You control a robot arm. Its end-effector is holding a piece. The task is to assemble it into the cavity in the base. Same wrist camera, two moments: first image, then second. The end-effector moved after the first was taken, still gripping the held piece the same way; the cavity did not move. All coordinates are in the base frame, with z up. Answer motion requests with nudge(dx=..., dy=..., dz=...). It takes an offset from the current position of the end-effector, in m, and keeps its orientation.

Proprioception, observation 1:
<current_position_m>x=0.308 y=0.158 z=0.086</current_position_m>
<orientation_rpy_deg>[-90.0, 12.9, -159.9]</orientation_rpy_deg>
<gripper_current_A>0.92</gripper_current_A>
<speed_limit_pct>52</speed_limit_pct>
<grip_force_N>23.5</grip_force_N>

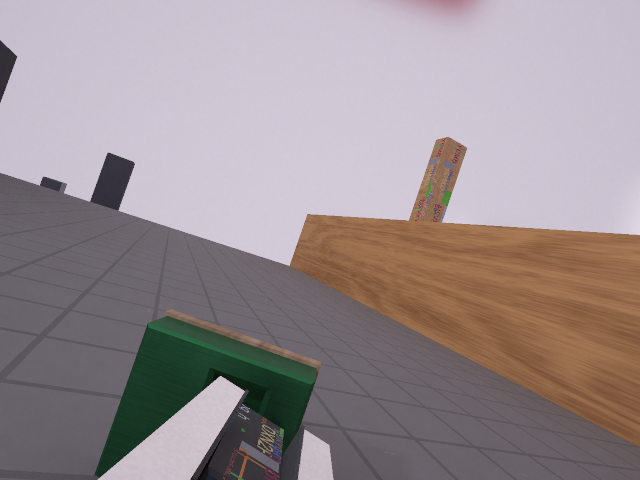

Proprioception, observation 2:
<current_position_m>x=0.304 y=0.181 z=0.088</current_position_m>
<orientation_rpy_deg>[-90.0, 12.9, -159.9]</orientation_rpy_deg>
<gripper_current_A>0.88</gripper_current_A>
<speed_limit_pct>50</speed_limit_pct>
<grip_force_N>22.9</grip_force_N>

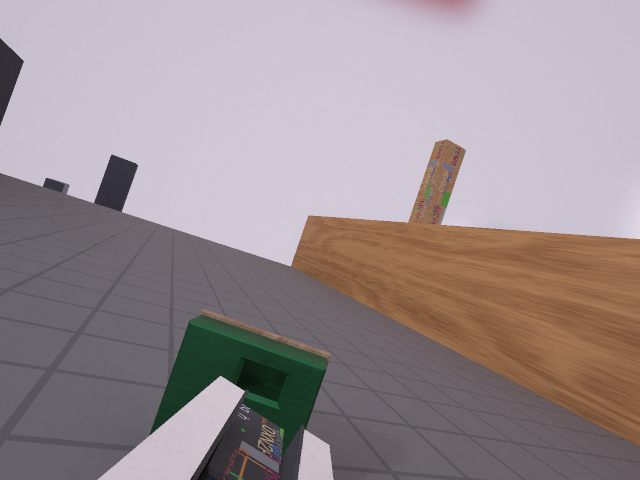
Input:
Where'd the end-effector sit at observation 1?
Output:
x=0.308 y=0.158 z=0.086
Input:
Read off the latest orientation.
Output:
[-90.0, 12.9, -159.9]
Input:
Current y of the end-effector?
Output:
0.181
